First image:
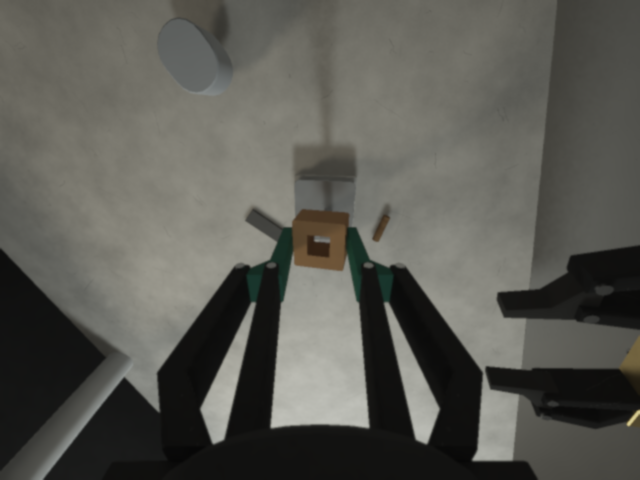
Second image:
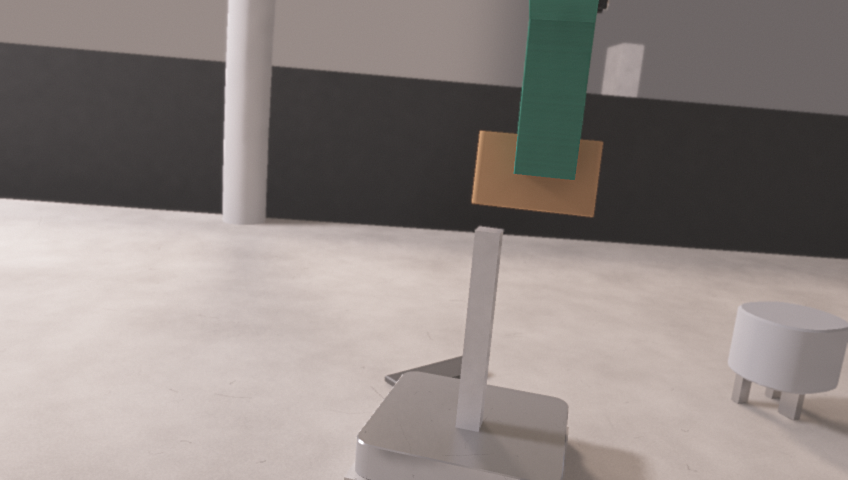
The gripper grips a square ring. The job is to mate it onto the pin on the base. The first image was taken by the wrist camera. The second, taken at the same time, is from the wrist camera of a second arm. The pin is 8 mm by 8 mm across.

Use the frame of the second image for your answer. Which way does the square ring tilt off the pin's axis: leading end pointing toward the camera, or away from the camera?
toward
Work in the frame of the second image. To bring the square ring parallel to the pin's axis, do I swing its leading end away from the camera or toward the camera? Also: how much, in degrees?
away, 8°
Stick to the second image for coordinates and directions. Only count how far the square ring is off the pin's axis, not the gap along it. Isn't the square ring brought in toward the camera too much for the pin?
Yes
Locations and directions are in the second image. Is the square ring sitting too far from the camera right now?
No
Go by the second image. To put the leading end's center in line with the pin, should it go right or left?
left
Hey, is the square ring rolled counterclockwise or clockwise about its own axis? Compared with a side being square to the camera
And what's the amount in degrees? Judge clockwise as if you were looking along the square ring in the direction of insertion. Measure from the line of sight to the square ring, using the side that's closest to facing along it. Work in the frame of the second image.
clockwise, 3°
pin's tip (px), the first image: (324, 243)
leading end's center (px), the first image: (324, 232)
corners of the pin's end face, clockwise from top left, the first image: (319, 238), (329, 239), (329, 248), (319, 247)
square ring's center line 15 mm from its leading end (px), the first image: (320, 242)
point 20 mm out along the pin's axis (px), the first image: (323, 256)
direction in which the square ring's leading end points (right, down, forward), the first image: [0.21, -0.45, 0.87]
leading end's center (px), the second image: (534, 210)
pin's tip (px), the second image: (489, 229)
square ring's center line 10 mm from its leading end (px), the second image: (538, 178)
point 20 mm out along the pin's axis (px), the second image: (495, 167)
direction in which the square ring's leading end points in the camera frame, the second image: [-0.11, 0.99, 0.06]
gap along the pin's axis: 0.80 cm
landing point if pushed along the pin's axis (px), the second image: (531, 235)
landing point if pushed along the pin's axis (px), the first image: (325, 228)
